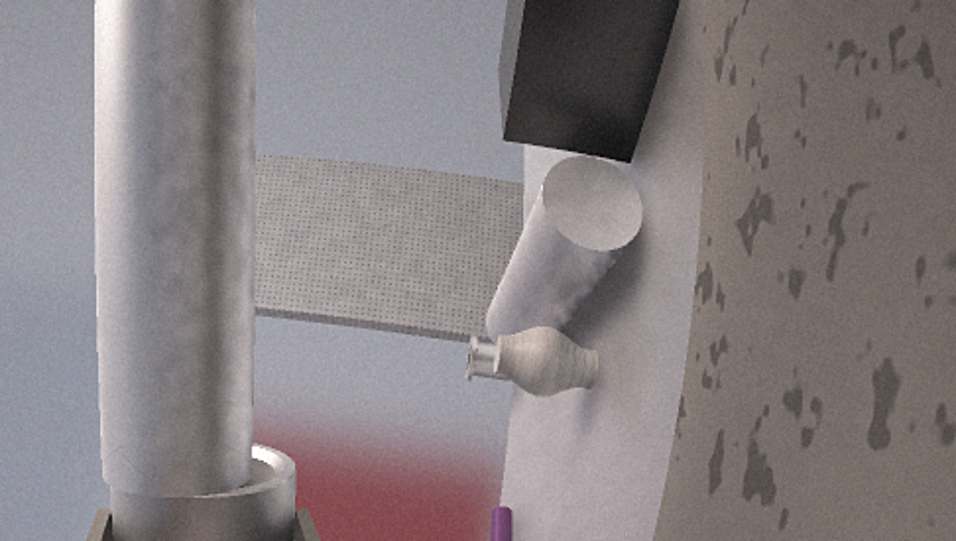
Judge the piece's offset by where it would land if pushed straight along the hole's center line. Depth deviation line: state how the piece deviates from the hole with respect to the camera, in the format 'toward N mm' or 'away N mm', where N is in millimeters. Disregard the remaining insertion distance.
toward 6 mm
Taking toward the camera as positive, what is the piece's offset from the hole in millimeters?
6 mm
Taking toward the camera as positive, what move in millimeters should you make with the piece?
-6 mm
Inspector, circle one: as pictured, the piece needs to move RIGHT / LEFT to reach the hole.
Right
